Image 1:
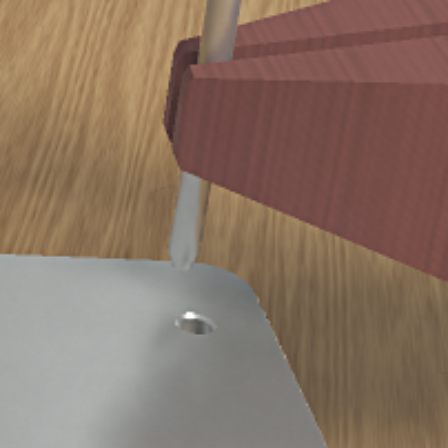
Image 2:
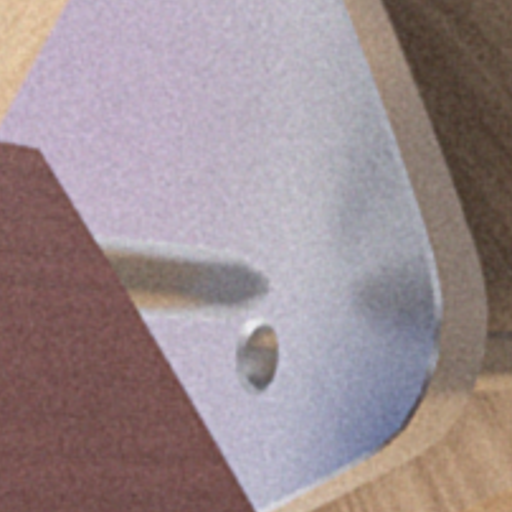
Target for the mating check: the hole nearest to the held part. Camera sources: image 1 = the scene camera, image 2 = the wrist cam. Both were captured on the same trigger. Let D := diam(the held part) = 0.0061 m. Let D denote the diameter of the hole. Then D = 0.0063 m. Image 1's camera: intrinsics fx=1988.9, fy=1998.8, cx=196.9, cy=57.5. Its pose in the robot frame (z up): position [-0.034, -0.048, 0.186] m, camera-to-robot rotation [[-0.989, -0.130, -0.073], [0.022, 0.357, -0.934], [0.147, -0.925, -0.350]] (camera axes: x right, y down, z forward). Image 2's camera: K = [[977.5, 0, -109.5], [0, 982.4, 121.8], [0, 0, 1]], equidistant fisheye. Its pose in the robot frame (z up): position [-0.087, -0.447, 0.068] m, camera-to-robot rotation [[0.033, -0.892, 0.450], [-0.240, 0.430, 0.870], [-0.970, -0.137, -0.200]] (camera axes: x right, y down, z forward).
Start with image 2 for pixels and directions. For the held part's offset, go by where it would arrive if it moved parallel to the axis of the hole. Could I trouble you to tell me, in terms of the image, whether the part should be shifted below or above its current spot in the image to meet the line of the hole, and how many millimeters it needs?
Below, 6.2 mm

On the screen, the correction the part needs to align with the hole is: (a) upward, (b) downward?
(b) downward

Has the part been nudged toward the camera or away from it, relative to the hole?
Toward it

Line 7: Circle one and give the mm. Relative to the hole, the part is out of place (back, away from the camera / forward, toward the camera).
Forward, toward the camera, 8.5 mm
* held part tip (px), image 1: (181, 266)
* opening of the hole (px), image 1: (195, 323)
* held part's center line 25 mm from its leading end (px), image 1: (200, 144)
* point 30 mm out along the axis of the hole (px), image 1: (220, 174)
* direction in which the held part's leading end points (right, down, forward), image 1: [-0.15, 0.93, 0.35]
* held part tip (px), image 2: (259, 287)
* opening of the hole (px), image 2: (256, 356)
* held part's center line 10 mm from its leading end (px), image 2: (158, 279)
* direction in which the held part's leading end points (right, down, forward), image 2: [0.97, 0.14, 0.20]
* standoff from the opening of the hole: 6.1 mm
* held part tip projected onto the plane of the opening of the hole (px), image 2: (314, 292)
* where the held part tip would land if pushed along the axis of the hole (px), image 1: (176, 295)
